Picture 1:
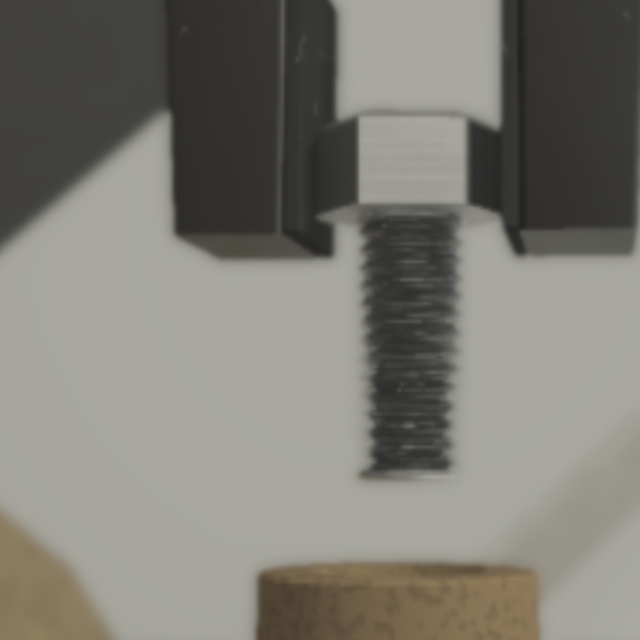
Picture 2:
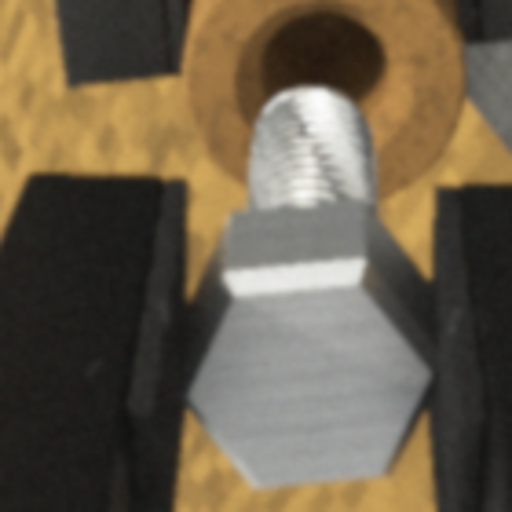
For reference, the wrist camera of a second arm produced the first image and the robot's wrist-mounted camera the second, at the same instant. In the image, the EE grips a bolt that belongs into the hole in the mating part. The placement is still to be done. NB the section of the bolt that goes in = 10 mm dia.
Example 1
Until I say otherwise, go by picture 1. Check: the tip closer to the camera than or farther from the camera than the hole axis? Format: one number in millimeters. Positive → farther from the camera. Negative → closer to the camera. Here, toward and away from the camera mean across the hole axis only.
1.2
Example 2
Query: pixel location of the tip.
(410,480)
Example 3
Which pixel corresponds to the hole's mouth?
(397,569)
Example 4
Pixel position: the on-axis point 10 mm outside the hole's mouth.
(397,450)
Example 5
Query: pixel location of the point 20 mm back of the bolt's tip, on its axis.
(410,252)
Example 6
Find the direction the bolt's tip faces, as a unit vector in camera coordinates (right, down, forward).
[0.00, 0.99, -0.17]
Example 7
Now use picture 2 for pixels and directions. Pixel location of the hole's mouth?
(324,83)
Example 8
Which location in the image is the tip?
(313,140)
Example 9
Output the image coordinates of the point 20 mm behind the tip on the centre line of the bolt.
(310,282)
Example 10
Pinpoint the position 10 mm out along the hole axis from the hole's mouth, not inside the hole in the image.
(324,142)
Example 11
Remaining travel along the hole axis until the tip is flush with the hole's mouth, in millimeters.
7.4 mm
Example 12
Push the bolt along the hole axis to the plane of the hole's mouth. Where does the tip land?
(313,97)
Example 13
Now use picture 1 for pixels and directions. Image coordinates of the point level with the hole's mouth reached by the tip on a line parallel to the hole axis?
(410,568)
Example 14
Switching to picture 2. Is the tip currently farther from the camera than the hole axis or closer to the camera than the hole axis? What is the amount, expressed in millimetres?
1.3 mm farther
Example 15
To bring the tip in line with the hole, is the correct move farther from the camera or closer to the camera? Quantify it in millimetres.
1.3 mm closer
